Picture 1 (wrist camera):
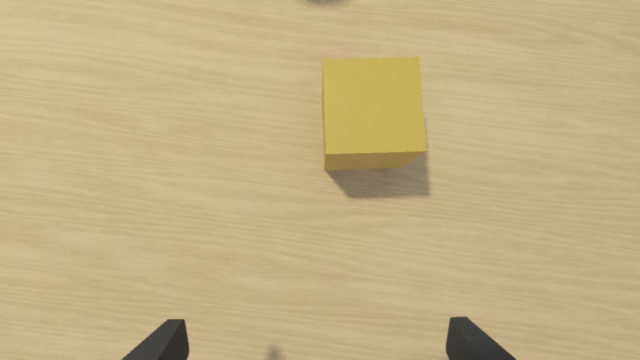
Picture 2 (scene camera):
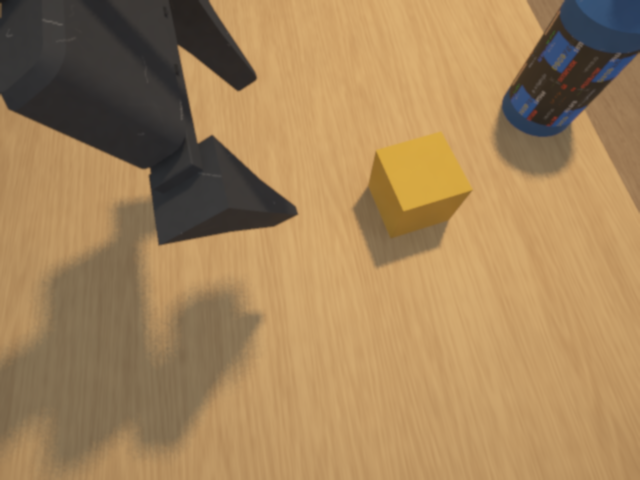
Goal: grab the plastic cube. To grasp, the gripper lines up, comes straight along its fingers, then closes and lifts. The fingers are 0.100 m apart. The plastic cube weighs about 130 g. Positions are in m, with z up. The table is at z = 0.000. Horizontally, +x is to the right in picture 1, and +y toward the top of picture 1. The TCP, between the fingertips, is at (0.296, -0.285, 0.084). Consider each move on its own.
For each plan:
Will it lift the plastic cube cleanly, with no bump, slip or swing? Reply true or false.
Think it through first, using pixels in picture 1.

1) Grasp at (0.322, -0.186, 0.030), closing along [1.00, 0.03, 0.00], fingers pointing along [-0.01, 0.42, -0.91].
Open fingertips: (278, 128) and (445, 123)
Their height above the table: 0.030 m
Way in: clear.
The fingers overlap it by 0.029 m from their tips.
Width at the pads: 0.052 m
Once gripped, the pads press on it head-on.
Weight: about 130 g
Center of mass: (366, 119)
The pads can hold that.
Answer: true

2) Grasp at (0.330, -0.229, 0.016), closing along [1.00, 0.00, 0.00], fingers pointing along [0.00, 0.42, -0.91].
Open fingertips: (293, 200) and (453, 199)
Their height above the table: 0.016 m
Way in: clear.
Between the pads: nothing. They close 0.015 m to the side of it.
Answer: false

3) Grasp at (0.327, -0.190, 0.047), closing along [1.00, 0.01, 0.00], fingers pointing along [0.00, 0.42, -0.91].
Open fingertips: (282, 123) and (467, 122)
Their height above the table: 0.047 m
Way in: clear.
The fingers overlap it by 0.010 m from their tips.
Width at the pads: 0.052 m
Once gripped, the pads press on it head-on.
Weight: about 130 g
Center of mass: (366, 119)
The pads can hold that.
Answer: true

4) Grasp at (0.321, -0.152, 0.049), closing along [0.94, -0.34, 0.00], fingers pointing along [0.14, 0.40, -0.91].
Open fingertips: (278, 26) and (450, 85)
Their height above the table: 0.049 m
Way in: clear.
The fingers overlap it by 0.008 m from their tips.
They meet a corner or a slope.
That's too steep for friction to hold.
Answer: false

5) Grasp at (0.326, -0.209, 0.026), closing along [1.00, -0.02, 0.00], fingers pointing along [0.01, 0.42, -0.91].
Open fingertips: (285, 164) and (451, 168)
Their height above the table: 0.026 m
Way in: clear.
The fingers overlap it by 0.016 m from their tips.
Width at the pads: 0.052 m
Once gripped, the pads press on it head-on.
Weight: about 130 g
Center of mass: (366, 119)
The pads can hold that.
Answer: true

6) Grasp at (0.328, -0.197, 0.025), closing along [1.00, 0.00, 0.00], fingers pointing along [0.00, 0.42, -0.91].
Open fingertips: (288, 145) and (452, 145)
Their height above the table: 0.025 m
Way in: clear.
The fingers overlap it by 0.029 m from their tips.
Width at the pads: 0.052 m
Once gripped, the pads press on it head-on.
Weight: about 130 g
Center of mass: (366, 119)
The pads can hold that.
Answer: true

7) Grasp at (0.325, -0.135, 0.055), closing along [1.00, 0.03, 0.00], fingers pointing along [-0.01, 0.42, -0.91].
Open fingertips: (279, 23) and (464, 18)
Their height above the table: 0.055 m
Way in: clear.
Between the pads: nothing. They close 0.010 m to the side of it.
Answer: false

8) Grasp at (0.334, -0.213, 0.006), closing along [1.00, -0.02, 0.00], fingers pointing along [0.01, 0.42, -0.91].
Open fingertips: (299, 175) and (450, 178)
Their height above the table: 0.006 m
Way in: clear.
The fingers overlap it by 0.007 m from their tips.
They only catch its edge, so the first finger pushes it aside.
Answer: false
